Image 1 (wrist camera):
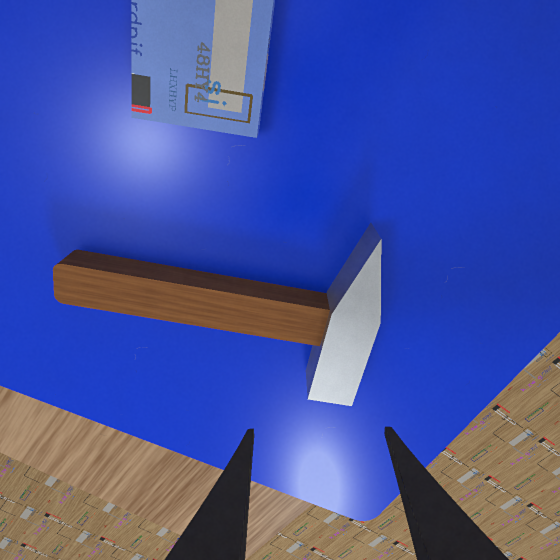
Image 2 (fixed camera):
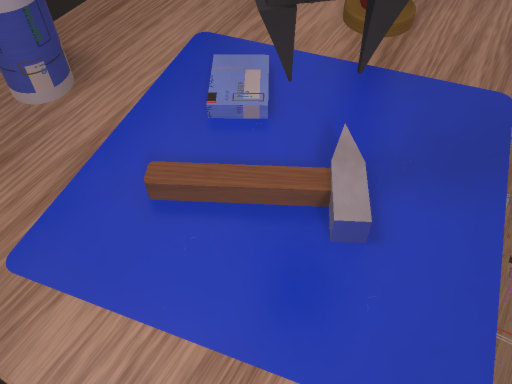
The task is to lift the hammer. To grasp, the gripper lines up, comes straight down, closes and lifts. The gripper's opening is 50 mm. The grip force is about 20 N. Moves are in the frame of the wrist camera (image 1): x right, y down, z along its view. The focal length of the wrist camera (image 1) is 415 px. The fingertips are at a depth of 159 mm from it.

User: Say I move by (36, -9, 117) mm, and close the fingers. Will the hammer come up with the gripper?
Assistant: No

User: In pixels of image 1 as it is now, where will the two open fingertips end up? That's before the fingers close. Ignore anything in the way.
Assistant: (318, 354) and (394, 352)

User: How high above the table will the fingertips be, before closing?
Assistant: 10 mm
